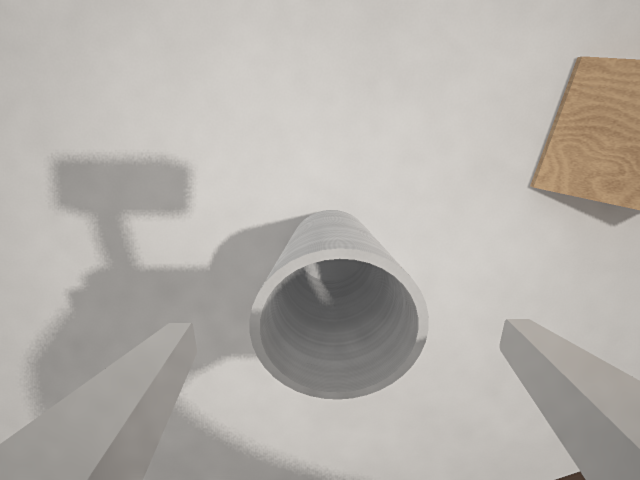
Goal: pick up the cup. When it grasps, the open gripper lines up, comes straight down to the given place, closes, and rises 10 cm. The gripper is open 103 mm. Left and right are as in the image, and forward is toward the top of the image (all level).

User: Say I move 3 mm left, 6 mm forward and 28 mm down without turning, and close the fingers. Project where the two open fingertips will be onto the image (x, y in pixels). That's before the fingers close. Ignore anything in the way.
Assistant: (209, 281) and (464, 278)

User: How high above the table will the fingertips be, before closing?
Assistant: 49 mm

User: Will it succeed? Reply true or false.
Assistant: true
